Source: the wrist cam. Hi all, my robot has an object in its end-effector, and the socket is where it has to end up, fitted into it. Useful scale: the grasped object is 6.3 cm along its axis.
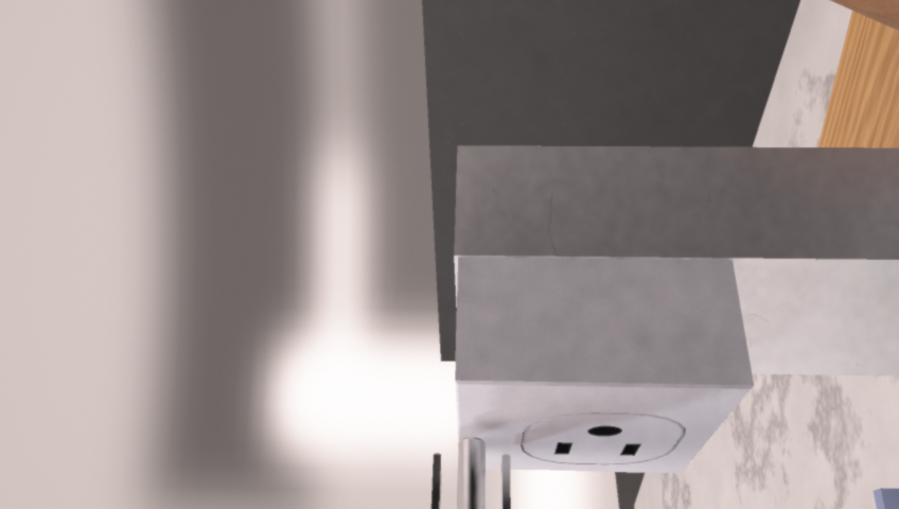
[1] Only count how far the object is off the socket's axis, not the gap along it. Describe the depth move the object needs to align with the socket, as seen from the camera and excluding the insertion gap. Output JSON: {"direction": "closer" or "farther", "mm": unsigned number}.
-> {"direction": "farther", "mm": 3.9}
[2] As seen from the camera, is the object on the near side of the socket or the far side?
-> near
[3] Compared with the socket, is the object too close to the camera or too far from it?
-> Too close
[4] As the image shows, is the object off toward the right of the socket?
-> No
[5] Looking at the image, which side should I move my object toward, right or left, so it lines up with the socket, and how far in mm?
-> Right, 23.5 mm
